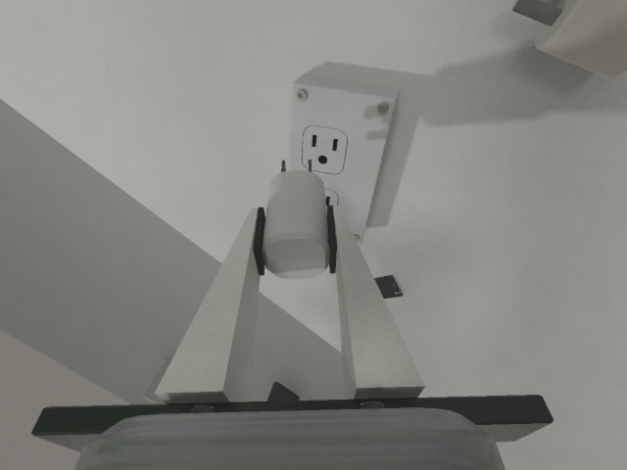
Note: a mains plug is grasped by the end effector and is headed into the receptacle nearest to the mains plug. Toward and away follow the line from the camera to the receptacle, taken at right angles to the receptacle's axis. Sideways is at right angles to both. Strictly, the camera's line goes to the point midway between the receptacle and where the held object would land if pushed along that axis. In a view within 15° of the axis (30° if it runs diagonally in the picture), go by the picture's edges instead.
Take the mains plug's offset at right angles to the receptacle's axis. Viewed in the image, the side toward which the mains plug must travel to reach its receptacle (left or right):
Right
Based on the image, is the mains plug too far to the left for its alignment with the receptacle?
Yes
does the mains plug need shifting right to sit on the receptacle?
yes
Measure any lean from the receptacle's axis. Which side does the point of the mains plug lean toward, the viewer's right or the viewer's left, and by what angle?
The viewer's left, 18°
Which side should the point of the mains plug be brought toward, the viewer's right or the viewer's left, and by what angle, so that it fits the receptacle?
The viewer's right, 18°
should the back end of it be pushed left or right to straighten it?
left
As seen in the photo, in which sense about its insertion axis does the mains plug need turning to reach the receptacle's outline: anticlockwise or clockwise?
clockwise
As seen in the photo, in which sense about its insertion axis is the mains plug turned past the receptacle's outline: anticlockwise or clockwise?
anticlockwise
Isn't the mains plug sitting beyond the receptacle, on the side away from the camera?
No
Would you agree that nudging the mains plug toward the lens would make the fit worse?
Yes
